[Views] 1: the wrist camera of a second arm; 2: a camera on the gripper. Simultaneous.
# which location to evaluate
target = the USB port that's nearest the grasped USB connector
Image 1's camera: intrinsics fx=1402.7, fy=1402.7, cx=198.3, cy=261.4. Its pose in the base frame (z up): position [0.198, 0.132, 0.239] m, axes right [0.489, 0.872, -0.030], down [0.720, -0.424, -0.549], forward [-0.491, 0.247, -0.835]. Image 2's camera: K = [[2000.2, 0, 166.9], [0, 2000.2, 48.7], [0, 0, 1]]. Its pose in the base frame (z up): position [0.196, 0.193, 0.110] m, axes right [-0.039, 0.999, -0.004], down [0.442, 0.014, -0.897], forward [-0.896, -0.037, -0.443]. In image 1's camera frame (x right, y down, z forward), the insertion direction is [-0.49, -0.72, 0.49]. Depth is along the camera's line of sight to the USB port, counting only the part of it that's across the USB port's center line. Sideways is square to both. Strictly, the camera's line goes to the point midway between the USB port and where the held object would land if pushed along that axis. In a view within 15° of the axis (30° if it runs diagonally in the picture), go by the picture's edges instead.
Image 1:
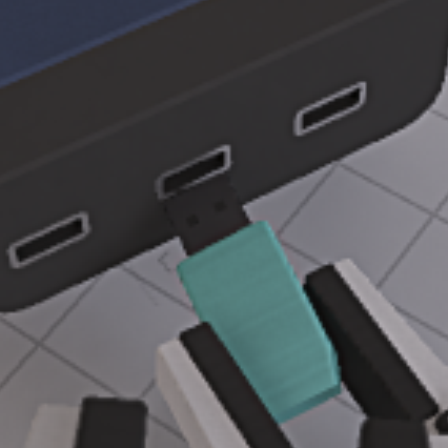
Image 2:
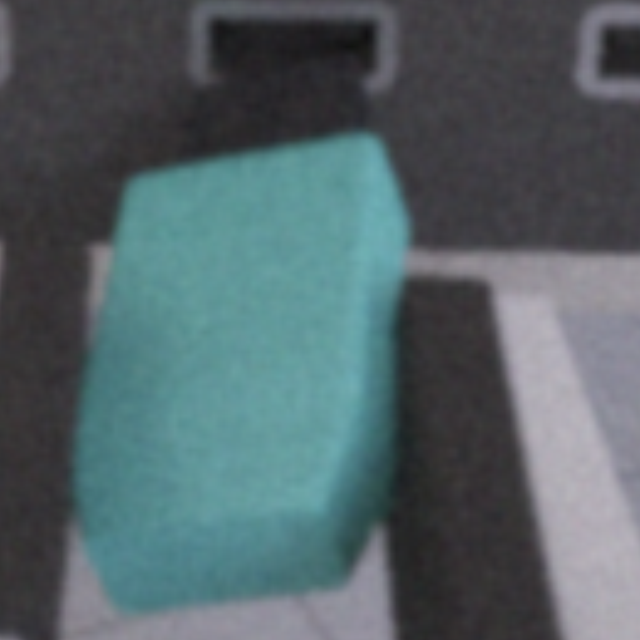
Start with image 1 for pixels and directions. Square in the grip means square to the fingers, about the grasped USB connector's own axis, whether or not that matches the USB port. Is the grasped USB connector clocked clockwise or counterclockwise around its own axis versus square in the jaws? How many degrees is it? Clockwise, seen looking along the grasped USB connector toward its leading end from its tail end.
Counterclockwise, 23°
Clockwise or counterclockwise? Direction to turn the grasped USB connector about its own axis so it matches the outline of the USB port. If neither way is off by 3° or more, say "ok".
Clockwise
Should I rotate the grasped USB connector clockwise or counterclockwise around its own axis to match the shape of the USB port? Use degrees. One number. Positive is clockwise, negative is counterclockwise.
+18
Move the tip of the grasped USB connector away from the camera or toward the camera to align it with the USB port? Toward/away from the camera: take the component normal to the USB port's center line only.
Toward
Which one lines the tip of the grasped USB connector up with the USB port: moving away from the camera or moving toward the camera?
Toward
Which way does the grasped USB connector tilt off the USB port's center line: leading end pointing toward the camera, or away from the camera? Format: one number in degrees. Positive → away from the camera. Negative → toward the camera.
-7
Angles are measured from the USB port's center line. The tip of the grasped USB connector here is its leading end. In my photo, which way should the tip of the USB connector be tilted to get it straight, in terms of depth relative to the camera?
Away from the camera
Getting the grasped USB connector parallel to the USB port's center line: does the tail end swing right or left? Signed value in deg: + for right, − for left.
+8
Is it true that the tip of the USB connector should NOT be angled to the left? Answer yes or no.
no
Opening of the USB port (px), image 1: (193, 172)
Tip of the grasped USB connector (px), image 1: (195, 190)
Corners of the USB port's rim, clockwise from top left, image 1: (161, 178), (224, 149), (225, 166), (163, 195)
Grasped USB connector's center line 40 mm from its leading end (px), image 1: (295, 392)
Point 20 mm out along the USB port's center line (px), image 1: (253, 256)
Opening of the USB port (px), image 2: (293, 46)
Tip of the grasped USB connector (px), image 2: (282, 92)
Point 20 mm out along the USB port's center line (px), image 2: (298, 188)
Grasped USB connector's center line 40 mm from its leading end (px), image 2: (220, 524)
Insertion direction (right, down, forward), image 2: [0.04, -0.44, 0.90]
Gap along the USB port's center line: 1.6 mm
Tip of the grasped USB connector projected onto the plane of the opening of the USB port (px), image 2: (282, 82)
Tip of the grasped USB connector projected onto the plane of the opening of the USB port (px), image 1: (191, 184)
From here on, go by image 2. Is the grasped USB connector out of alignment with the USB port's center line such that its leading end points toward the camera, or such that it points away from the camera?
Toward
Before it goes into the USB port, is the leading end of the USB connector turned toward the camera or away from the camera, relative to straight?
toward
